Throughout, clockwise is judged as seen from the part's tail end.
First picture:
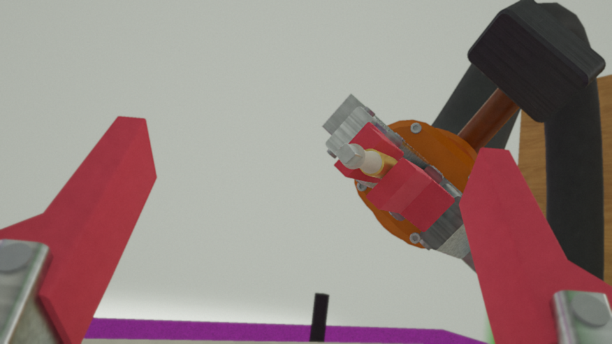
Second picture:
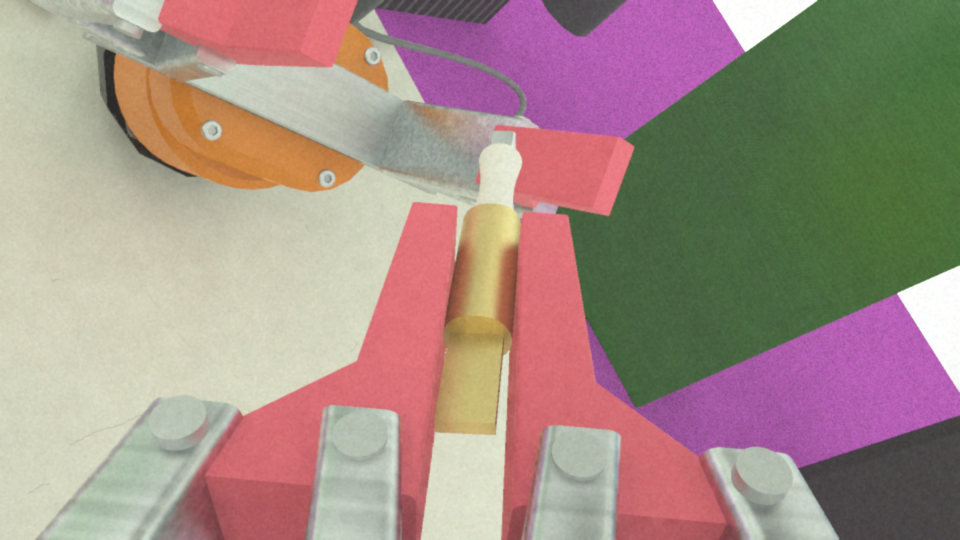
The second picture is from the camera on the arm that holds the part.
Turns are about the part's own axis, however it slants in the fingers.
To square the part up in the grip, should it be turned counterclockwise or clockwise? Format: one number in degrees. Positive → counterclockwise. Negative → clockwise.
-6.4
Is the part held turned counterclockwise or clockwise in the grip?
counterclockwise
